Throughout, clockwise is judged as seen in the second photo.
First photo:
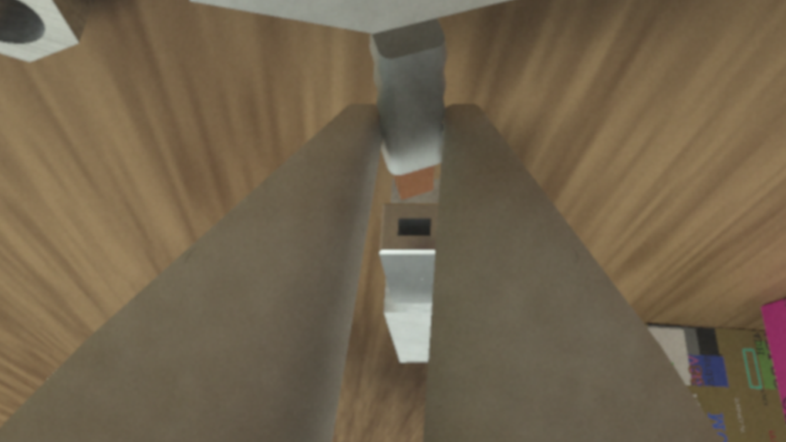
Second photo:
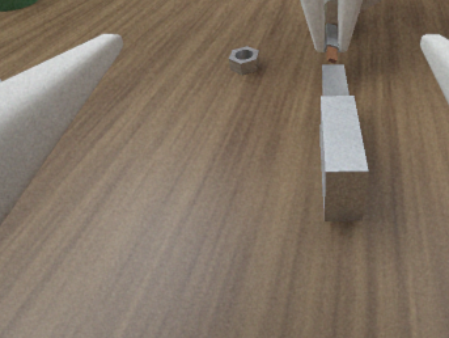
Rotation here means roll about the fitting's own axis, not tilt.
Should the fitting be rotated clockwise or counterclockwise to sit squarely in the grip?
Counterclockwise
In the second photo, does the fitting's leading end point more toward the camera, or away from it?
Toward
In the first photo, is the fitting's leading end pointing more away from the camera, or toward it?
Away
